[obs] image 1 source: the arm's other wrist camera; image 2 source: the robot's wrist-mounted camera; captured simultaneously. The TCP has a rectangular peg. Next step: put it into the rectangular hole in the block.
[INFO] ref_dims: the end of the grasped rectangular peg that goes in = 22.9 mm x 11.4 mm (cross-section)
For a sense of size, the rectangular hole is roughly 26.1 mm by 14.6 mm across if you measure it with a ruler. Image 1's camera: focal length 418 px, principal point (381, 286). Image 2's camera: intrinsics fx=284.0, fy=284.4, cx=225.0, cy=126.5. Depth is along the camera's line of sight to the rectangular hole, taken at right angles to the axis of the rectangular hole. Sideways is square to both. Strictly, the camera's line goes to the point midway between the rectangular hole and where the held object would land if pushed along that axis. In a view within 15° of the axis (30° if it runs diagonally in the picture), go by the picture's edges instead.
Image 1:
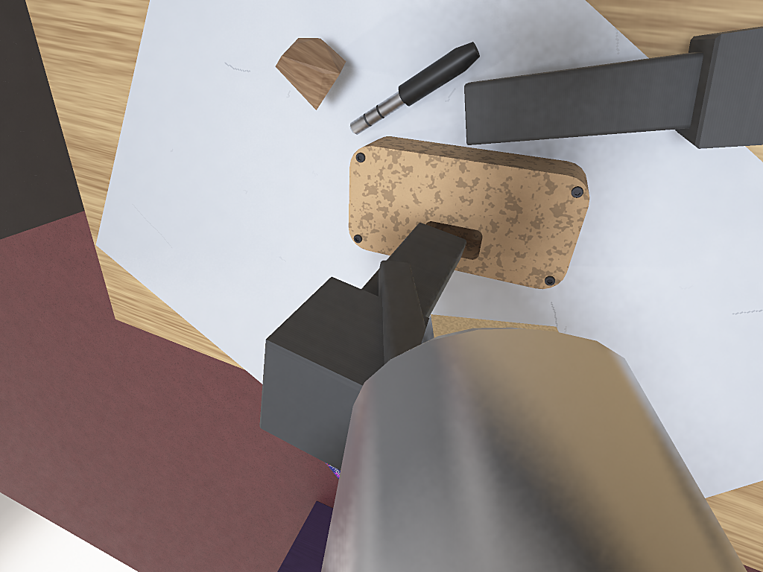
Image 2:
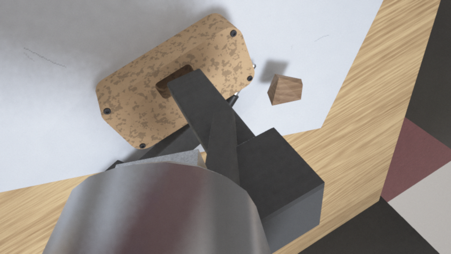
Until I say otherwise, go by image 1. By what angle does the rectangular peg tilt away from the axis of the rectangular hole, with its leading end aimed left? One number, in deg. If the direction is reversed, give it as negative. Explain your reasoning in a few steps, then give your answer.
Leading end at (439, 241)
50 mm back along its center line: (401, 296)
If it were straight, that would be at (403, 296)
The difference has a component of 2.6 px left
At about 2.78 px/mm, that's 2.6 / 2.78 = 0.9 mm
Its back end leans asin(0.9 / 50) = 1° that way, so its leading end points right
Answer: -1
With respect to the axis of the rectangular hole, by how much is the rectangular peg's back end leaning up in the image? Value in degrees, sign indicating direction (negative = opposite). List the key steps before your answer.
Leading end at (439, 241)
50 mm back along its center line: (401, 296)
If it were straight, that would be at (403, 296)
The difference has a component of 1.2 px down in the image
At about 2.46 px/mm, that's 1.2 / 2.46 = 0.5 mm
Its back end leans asin(0.5 / 50) = 1° that way, so its leading end points up in the image
Answer: -1
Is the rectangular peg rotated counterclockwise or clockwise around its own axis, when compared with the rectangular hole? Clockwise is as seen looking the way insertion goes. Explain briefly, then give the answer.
Across its leading end, its midline runs from (416, 232) to (462, 250)
Matched to the rectangular hole, that would run from (415, 236) to (463, 246)
So it's rolled about 10° clockwise
Answer: Clockwise
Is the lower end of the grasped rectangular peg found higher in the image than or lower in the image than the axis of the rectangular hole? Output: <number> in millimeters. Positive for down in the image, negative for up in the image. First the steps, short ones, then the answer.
Leading end at (439, 241), rectangular hole at (451, 240)
Gap along the axis ≈ 4.7 mm
Pushed straight in, it lands at (441, 237)
Its miss has a component of 1.4 px up in the image
Scale that way ≈ 2.05 px/mm
Offset = 1.4 / 2.05 = 0.7 mm
Answer: -0.7
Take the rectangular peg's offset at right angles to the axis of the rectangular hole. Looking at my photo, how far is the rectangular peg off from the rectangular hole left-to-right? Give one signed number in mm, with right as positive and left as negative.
-4.7 mm
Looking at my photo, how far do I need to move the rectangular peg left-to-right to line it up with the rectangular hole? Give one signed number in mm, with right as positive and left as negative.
+4.7 mm
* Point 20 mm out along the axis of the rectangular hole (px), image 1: (440, 258)
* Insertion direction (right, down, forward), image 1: [0.36, -0.46, 0.81]
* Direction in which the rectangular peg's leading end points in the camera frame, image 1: [0.38, -0.47, 0.80]
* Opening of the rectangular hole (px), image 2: (176, 82)
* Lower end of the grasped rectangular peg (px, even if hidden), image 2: (185, 82)
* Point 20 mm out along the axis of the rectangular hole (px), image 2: (187, 99)
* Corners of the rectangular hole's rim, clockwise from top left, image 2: (153, 84), (189, 62), (198, 79), (164, 100)
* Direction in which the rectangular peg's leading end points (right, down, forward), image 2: [-0.44, -0.60, 0.67]
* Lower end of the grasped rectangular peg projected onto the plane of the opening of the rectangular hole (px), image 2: (183, 78)
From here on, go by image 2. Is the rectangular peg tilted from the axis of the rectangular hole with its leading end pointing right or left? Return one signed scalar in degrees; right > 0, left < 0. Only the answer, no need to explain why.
-1
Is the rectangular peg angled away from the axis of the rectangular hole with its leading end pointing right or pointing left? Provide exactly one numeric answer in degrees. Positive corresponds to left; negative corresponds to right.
1
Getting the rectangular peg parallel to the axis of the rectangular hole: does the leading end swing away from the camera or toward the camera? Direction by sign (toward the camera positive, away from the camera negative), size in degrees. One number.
1
